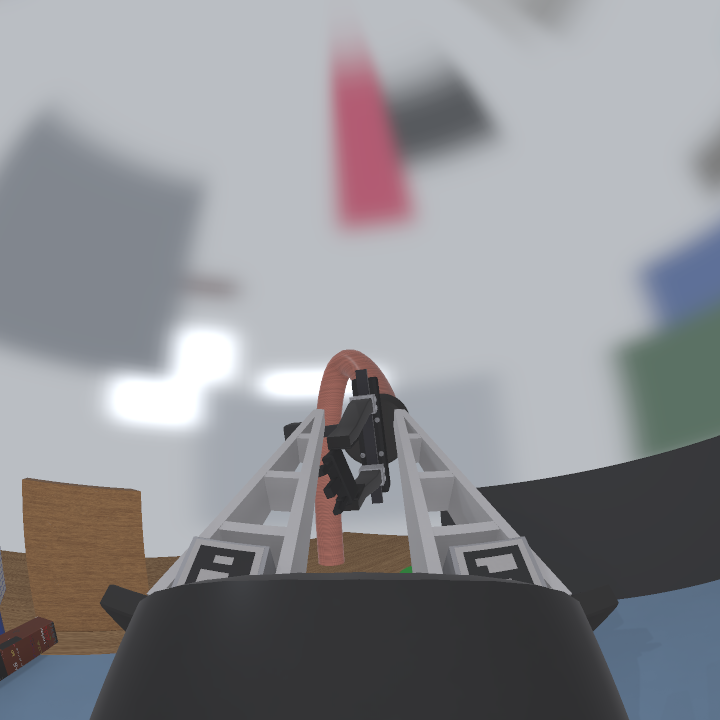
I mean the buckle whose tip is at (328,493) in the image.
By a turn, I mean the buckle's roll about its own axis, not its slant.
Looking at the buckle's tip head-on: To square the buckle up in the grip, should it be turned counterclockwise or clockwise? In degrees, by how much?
clockwise, 15°

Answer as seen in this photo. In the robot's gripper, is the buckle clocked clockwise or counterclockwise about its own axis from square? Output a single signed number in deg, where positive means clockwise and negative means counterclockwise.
-15

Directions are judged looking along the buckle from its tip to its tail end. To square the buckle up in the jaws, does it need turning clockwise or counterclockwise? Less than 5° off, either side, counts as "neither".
clockwise

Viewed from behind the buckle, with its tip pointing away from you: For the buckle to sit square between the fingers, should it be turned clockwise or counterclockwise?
counterclockwise
